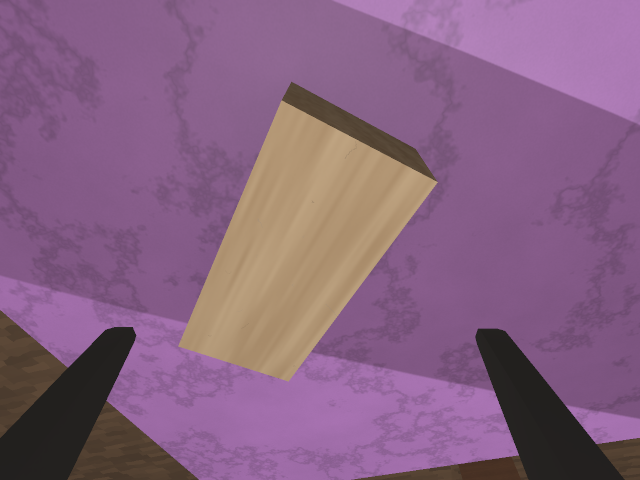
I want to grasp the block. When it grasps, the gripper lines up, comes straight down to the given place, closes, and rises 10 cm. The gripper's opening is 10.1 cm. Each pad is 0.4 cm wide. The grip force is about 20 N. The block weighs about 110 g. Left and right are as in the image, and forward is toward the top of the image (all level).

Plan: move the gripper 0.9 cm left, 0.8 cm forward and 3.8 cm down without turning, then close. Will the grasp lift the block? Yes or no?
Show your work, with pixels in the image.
Open fingertips: (151, 238) and (421, 237)
Their height above the table: 2.3 cm
Way in: clear.
The fingers overlap it by 0.9 cm from their tips.
Width at the pads: 5.9 cm
Once gripped, the pads press on it about 25° from head-on.
Weight: about 110 g
Center of mass: (289, 253), 1.3 cm horizontally from the middle of where it's gripped
The pads can hold that.
Answer: Yes

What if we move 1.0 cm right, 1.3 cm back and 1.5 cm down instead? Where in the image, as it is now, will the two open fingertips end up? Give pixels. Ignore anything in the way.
(193, 324) and (481, 325)

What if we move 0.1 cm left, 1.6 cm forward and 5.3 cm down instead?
(183, 203) and (435, 202)
